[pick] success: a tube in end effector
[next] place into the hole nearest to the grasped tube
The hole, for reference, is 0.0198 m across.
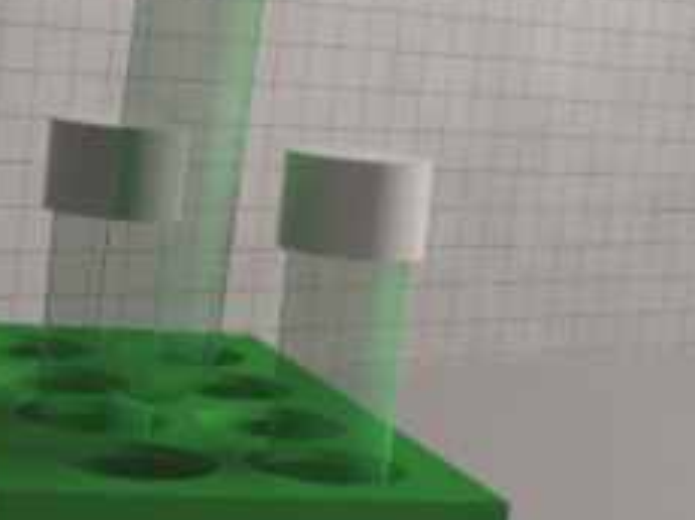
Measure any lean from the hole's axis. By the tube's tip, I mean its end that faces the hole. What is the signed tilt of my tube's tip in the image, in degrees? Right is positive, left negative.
-2°
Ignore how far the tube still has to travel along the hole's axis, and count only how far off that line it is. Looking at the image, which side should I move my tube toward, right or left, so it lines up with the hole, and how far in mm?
Left, 1.0 mm
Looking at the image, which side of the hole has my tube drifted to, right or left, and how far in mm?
Right, 1.0 mm
